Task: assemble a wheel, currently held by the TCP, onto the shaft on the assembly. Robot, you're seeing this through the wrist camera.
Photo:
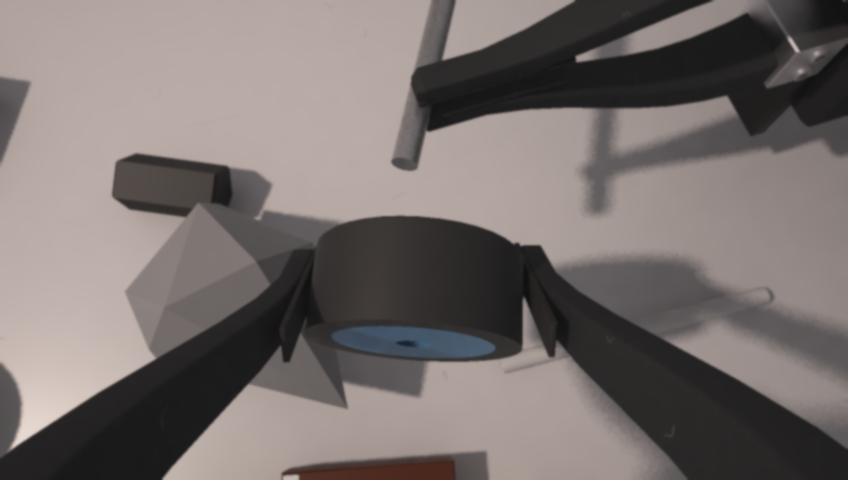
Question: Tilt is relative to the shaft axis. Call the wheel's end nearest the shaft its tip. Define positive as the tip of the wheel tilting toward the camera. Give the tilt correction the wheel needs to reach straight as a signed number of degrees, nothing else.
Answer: 2
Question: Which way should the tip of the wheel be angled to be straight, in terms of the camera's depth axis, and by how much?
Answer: Toward the camera, 2°
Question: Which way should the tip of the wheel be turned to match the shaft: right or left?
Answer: Right
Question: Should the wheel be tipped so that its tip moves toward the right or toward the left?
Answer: Its tip should move toward the right.
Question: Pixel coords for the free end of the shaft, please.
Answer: (404, 164)
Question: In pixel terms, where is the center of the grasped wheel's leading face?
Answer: (420, 254)
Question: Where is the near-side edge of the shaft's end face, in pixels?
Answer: (405, 158)
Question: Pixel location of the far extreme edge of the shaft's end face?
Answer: (403, 170)
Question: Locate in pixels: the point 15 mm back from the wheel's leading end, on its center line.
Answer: (415, 318)
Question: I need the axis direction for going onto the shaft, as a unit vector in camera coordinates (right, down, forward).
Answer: [0.20, -0.93, 0.32]
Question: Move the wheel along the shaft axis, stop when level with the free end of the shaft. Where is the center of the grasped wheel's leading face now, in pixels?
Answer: (437, 172)
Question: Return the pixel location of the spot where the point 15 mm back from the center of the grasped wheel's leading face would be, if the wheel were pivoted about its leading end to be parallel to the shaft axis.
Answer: (406, 317)
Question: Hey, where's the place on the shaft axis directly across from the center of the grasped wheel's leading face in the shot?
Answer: (385, 245)
